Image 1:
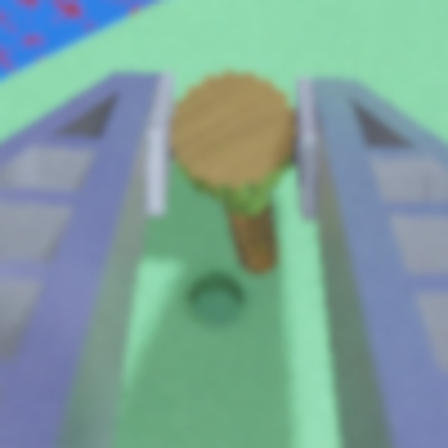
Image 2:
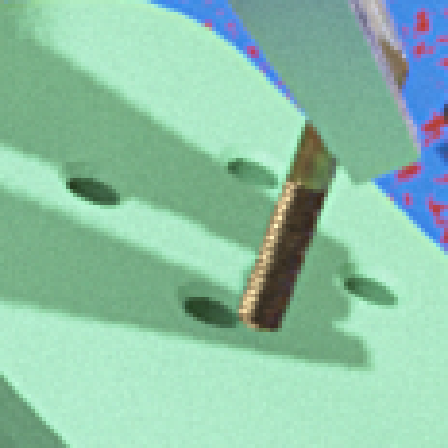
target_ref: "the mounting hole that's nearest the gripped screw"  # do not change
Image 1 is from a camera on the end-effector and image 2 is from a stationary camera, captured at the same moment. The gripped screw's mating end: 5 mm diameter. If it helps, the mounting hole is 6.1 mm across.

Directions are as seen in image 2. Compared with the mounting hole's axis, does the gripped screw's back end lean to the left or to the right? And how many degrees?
Left, 1°
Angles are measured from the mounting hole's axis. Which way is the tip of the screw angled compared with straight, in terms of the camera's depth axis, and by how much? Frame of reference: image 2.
Toward the camera, 5°
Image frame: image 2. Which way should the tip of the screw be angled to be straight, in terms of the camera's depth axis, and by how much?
Away from the camera, 5°
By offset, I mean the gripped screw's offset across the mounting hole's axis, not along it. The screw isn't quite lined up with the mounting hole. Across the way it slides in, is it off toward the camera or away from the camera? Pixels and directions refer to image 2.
toward
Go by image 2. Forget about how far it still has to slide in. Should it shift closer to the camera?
No
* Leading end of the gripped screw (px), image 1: [258, 255]
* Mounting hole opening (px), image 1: [216, 293]
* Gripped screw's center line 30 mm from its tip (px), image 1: [234, 139]
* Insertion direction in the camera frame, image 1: [-0.07, 0.56, 0.83]
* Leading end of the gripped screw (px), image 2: [258, 321]
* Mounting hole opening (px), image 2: [213, 305]
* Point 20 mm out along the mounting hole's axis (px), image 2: [274, 149]
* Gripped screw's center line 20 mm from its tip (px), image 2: [317, 156]
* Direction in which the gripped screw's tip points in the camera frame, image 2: [-0.34, 0.88, 0.33]
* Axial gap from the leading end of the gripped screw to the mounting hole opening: 2.0 mm
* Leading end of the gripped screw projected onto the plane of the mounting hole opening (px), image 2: [252, 336]
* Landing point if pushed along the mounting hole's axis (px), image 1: [258, 261]
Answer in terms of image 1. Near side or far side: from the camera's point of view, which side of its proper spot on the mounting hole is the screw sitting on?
Far side
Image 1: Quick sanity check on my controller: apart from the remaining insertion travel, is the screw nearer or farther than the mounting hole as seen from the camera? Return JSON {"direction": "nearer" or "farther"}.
{"direction": "farther"}
